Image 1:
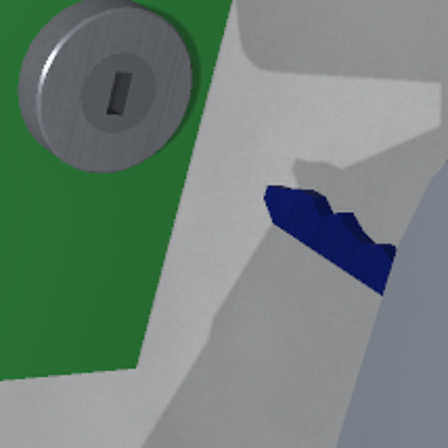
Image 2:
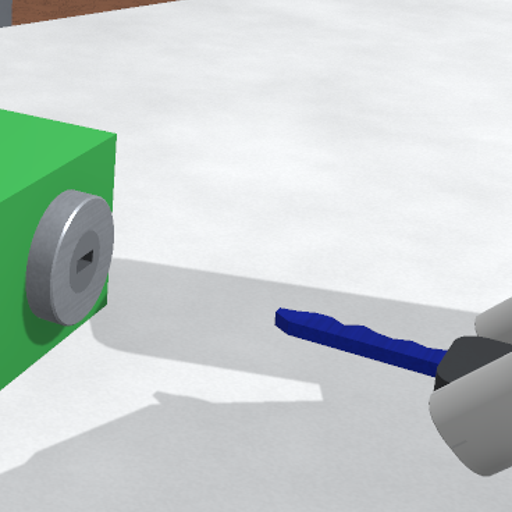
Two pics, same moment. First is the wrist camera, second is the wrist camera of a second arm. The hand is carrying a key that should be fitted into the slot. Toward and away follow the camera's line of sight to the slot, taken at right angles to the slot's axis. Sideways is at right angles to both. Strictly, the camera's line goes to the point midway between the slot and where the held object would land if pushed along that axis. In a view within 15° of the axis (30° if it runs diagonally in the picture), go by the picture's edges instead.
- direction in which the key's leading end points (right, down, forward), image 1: [-0.70, -0.44, 0.57]
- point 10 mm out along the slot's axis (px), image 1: (157, 117)
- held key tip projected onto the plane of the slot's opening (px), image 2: (84, 261)
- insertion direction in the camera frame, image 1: [-0.70, -0.44, 0.57]
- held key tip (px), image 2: (276, 316)
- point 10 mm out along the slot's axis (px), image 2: (133, 275)
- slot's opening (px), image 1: (119, 93)
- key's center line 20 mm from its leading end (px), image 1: (372, 256)

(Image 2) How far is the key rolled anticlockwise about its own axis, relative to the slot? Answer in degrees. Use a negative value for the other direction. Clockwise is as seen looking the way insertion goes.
0
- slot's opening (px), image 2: (84, 261)

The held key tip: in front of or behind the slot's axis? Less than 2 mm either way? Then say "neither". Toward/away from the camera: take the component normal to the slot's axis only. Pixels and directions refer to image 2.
neither
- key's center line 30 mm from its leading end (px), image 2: (463, 368)
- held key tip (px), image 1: (272, 192)
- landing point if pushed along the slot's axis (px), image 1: (119, 93)
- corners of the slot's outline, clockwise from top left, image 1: (116, 71), (132, 73), (122, 115), (105, 114)

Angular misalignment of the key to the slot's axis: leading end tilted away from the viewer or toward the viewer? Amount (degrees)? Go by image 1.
0 degrees

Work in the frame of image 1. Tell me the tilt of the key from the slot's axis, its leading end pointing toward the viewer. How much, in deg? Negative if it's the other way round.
0
